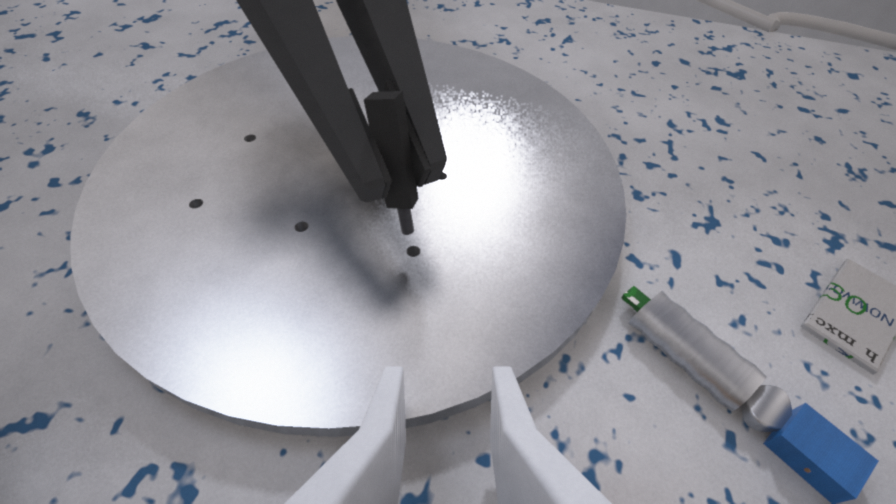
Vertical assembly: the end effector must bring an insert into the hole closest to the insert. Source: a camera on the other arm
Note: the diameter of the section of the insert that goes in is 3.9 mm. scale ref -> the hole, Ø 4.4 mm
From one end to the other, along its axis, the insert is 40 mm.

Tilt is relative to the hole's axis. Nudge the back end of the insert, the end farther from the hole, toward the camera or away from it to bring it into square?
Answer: Toward the camera
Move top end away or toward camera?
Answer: toward
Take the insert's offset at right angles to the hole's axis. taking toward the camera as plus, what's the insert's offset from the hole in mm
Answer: -0.7 mm
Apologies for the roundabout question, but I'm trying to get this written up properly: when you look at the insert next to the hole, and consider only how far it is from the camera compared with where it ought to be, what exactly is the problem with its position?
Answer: It's too far from the camera
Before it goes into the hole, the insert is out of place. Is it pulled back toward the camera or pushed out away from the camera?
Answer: Pushed out
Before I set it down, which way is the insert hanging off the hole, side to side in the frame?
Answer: Left
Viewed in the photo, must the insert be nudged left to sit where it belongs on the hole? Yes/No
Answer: No
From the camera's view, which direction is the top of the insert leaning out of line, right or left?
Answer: Left
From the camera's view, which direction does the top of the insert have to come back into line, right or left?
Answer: Right
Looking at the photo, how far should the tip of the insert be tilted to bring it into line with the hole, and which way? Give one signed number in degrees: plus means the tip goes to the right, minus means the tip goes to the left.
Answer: -6.6°
